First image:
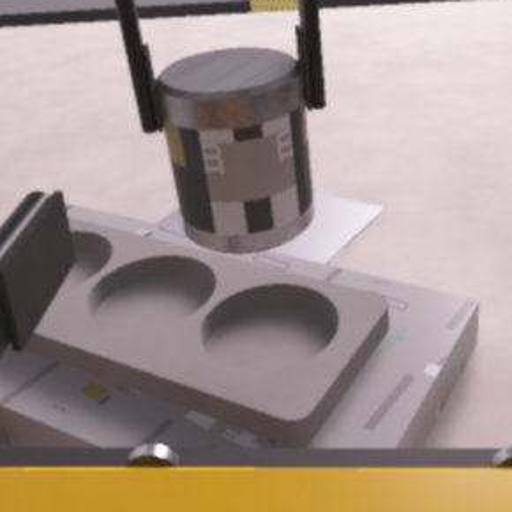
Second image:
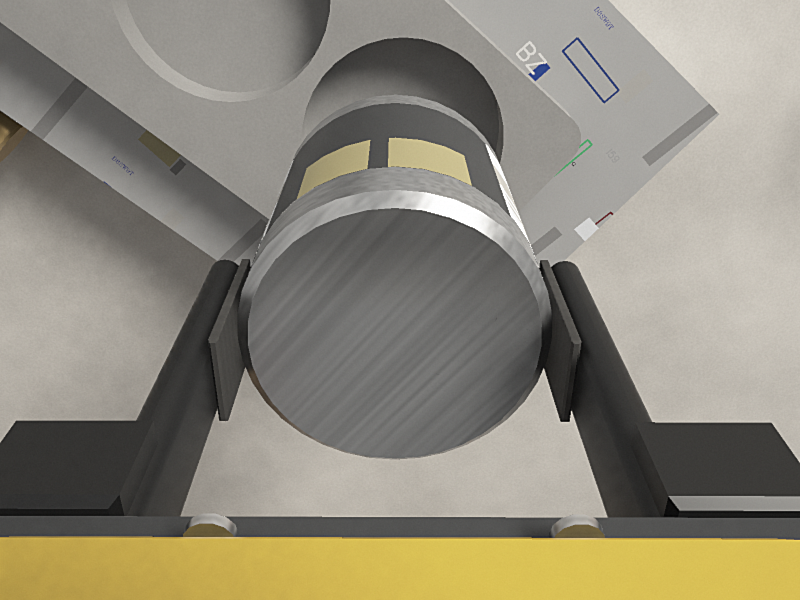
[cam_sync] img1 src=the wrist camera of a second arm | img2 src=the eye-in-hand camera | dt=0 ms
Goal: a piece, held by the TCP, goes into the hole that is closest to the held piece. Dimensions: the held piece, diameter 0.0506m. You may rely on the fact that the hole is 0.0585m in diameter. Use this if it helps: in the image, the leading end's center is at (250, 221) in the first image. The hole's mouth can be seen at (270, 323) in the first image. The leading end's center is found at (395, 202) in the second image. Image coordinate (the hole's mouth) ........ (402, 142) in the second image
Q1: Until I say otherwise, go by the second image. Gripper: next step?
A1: It's lined up and straight, so slide it straight in.
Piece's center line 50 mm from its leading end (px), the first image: (232, 98)
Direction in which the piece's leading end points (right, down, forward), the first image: [0.06, 0.86, 0.51]
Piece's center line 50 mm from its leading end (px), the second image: (394, 310)
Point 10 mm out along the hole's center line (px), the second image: (403, 153)
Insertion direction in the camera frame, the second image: [0.00, -0.48, 0.88]
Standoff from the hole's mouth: 50 mm
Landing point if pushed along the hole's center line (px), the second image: (395, 139)
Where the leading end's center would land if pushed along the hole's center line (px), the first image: (264, 323)
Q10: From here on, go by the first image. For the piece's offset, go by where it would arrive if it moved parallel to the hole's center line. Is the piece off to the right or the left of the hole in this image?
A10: The left
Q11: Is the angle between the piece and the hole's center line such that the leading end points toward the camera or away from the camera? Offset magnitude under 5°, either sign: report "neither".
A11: neither
